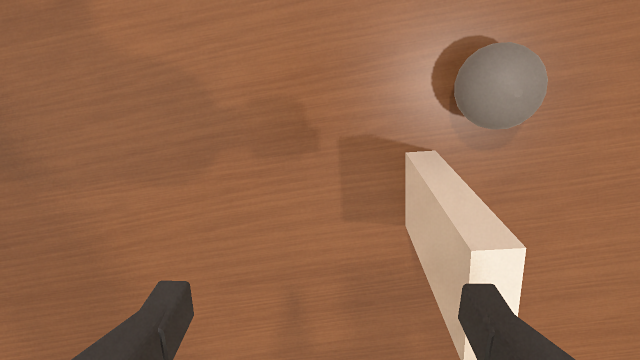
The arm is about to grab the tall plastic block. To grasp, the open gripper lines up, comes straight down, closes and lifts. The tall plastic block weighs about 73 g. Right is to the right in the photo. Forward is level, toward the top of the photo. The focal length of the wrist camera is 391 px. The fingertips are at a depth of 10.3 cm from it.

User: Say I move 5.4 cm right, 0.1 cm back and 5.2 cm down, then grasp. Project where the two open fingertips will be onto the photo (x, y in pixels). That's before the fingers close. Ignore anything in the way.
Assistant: [375, 217] and [557, 218]

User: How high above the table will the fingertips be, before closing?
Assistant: 7.5 cm

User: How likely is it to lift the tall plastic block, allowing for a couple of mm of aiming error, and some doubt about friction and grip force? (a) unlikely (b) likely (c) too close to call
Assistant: b
